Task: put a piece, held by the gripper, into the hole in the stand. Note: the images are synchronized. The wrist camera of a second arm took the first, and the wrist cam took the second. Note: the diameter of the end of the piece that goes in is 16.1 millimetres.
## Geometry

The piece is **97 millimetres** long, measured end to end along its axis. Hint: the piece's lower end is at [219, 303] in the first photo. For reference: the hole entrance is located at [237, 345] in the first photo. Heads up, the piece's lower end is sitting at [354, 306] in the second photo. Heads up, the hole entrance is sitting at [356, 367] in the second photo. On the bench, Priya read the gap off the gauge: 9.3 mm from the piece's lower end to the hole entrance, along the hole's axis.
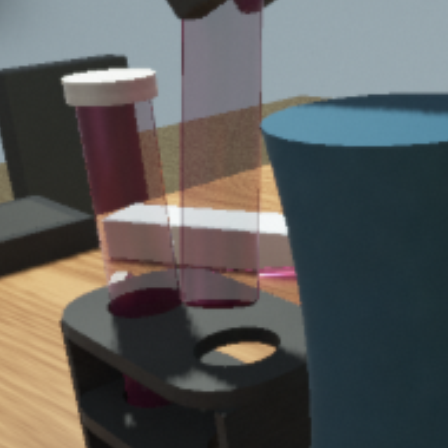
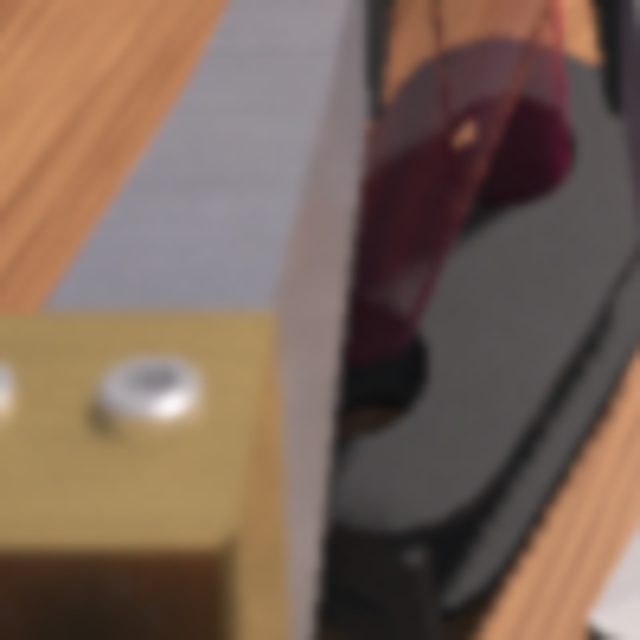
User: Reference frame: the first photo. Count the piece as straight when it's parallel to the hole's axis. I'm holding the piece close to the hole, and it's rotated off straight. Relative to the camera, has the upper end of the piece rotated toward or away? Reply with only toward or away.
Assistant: away

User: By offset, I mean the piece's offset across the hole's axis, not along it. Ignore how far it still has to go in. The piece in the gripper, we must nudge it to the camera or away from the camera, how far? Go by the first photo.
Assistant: To the camera, 1.8 mm.

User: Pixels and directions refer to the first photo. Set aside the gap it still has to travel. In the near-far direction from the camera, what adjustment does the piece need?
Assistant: Move it nearer the camera.

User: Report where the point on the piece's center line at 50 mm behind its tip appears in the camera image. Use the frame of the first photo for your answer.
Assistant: [222, 61]

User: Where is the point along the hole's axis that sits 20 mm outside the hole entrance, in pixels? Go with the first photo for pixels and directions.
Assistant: [226, 257]

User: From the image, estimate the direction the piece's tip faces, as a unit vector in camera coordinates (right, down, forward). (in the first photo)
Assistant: [-0.03, 1.00, 0.08]

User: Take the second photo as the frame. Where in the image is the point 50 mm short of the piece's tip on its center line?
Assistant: [444, 64]

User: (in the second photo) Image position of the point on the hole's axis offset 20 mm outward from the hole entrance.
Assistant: [339, 281]

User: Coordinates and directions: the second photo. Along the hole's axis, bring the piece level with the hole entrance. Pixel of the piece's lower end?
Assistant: [361, 345]

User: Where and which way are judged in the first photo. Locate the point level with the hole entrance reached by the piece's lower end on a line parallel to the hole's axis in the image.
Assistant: [225, 343]
